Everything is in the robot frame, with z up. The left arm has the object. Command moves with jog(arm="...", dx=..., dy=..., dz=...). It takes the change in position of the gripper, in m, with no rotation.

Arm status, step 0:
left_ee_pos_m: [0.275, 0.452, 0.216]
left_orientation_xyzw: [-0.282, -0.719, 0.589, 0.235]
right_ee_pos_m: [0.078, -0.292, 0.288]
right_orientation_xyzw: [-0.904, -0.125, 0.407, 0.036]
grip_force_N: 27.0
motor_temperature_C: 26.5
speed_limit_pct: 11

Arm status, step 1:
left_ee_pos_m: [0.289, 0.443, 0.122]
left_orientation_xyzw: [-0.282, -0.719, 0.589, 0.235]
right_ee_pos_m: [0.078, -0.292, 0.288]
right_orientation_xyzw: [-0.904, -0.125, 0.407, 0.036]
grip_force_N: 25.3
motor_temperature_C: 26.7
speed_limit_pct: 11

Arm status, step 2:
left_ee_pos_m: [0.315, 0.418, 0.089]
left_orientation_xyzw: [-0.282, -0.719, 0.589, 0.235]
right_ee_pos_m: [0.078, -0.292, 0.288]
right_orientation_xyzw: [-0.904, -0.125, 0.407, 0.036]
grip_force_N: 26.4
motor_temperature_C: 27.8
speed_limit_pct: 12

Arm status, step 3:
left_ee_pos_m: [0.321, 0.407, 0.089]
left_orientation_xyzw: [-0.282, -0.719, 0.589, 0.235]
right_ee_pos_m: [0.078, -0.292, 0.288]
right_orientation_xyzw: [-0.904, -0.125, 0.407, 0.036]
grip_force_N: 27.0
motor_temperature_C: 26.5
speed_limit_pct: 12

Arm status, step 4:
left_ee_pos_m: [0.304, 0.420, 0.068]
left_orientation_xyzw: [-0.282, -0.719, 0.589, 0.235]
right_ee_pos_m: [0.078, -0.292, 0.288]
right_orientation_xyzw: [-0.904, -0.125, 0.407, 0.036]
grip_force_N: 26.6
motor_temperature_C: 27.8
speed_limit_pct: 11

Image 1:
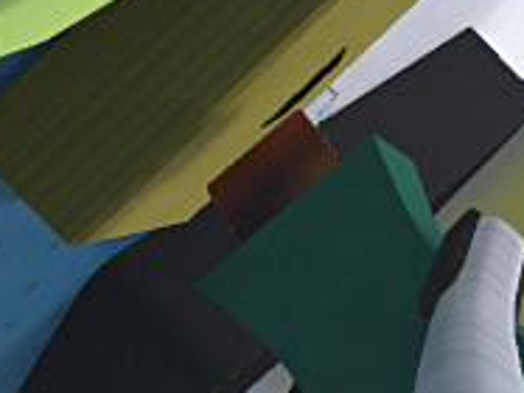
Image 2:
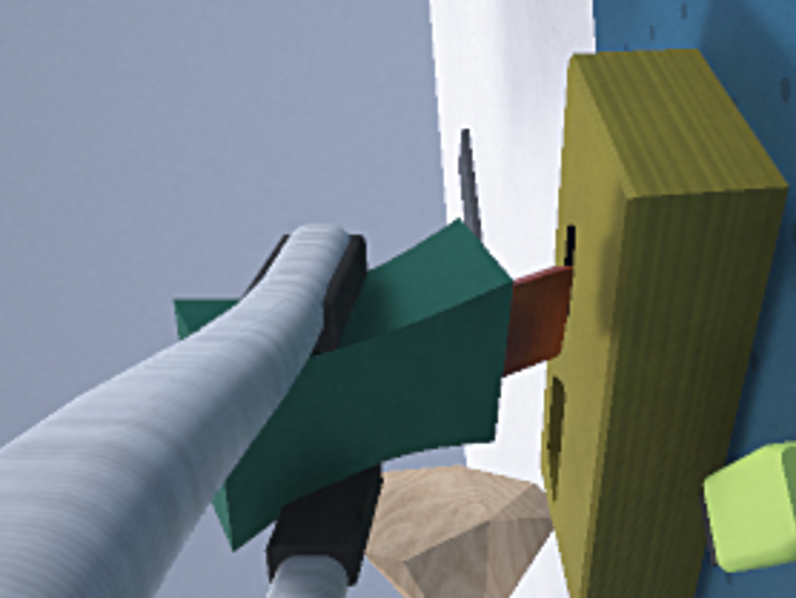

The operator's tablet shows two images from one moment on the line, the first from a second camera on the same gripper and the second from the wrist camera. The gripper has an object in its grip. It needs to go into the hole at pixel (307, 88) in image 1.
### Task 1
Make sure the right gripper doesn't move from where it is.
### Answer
jog(arm="right", dx=0.000, dy=0.000, dz=0.000)
